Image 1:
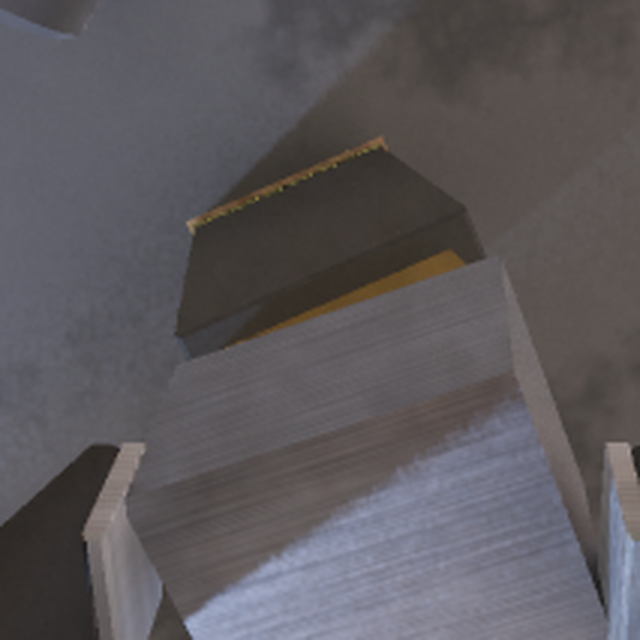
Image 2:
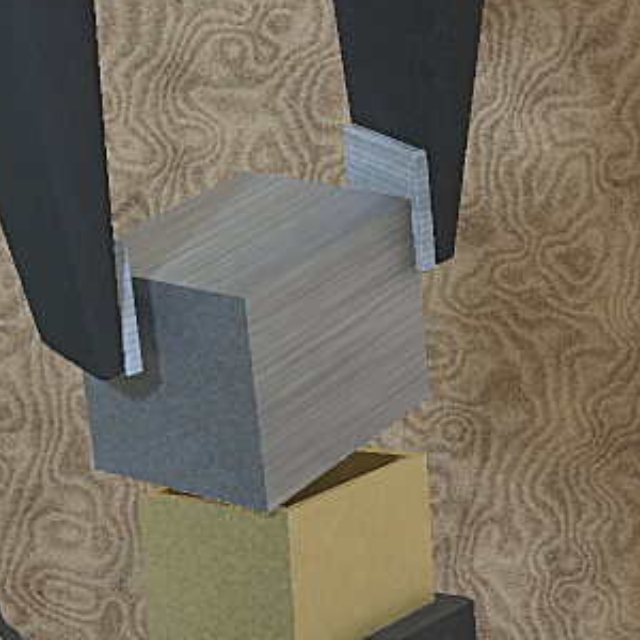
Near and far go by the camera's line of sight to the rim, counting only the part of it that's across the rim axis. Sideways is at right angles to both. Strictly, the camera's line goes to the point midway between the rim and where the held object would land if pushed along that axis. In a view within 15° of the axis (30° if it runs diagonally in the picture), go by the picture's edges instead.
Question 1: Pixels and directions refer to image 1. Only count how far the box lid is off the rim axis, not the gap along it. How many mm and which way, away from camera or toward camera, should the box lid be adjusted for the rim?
2.4 mm away from the camera.
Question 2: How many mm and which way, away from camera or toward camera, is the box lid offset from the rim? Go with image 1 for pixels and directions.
2.4 mm toward the camera.
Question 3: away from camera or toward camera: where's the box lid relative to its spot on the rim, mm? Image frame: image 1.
toward camera, 2.4 mm
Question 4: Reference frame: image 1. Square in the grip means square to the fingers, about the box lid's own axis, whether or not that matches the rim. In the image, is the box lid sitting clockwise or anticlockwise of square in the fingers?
anticlockwise
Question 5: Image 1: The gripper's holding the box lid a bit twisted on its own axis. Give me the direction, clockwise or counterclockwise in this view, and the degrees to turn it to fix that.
Clockwise, 20°
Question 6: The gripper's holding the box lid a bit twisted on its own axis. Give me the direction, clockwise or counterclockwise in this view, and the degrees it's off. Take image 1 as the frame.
Counterclockwise, 20°
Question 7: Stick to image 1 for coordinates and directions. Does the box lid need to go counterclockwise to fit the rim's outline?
Yes
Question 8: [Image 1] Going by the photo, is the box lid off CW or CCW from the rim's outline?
It's off 2° CW.
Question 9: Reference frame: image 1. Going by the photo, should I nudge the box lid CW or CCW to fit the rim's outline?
Nudge it 2° CCW.
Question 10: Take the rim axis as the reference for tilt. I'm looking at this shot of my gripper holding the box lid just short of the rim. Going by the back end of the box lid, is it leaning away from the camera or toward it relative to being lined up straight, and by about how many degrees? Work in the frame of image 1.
Away from the camera, 7°
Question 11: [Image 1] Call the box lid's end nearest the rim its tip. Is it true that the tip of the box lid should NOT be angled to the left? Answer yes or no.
no
